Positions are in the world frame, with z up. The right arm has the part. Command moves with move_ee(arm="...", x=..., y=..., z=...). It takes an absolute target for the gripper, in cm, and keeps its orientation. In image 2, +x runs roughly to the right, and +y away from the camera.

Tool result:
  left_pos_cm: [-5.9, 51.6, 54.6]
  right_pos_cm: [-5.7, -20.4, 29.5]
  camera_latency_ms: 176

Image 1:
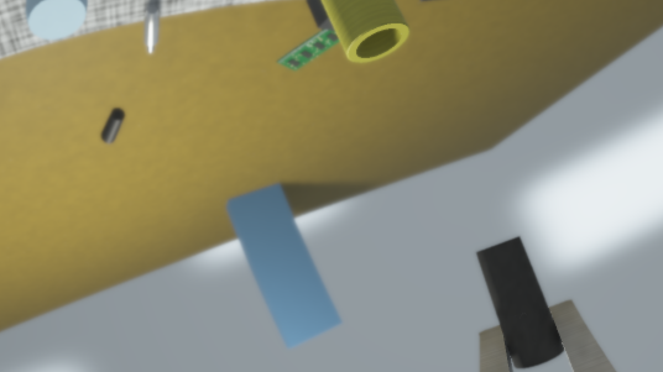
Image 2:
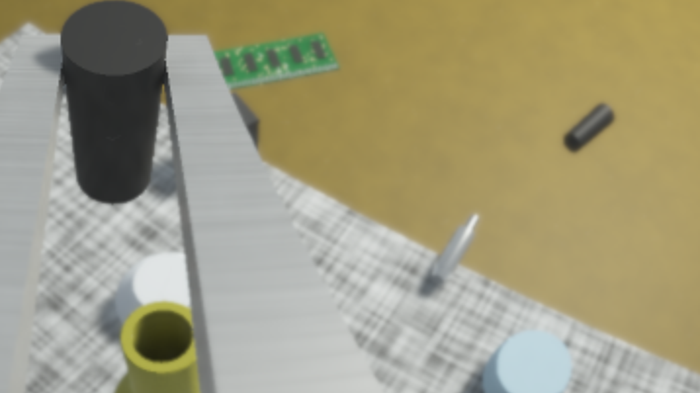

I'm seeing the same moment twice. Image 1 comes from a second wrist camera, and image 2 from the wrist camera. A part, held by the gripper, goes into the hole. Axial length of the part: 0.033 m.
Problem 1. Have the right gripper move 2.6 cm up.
move_ee(arm="right", x=-5.7, y=-20.4, z=32.1)
